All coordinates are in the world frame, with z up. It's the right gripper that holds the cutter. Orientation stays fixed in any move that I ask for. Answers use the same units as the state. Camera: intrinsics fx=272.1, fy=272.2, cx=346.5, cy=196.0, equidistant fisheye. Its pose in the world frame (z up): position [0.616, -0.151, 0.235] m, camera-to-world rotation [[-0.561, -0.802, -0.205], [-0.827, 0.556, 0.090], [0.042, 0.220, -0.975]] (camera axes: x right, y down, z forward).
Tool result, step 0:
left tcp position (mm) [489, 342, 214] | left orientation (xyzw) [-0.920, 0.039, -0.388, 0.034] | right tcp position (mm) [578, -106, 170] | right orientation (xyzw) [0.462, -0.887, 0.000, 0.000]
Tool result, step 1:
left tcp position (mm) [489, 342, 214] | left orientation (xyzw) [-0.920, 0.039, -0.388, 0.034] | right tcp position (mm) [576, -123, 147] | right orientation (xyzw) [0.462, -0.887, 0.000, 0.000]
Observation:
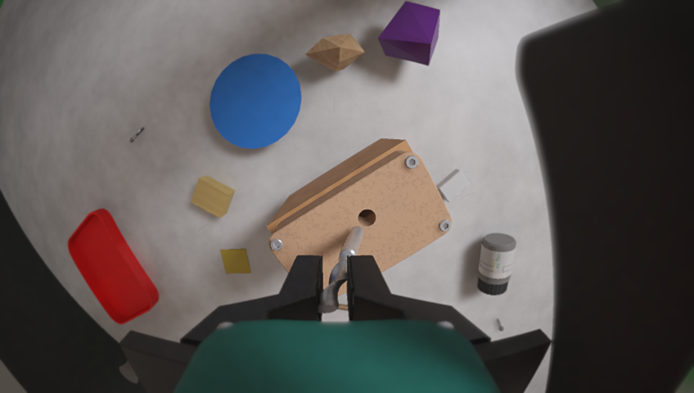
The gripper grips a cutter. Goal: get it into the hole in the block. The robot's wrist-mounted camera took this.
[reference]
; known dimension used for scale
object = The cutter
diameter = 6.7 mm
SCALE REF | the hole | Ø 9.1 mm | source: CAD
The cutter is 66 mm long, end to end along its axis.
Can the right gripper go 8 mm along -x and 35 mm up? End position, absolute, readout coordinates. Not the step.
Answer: [568, -123, 182]
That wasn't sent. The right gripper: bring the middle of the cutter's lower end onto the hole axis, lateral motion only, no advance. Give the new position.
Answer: [579, -131, 147]
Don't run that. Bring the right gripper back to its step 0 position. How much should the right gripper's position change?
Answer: [2, 17, 23]
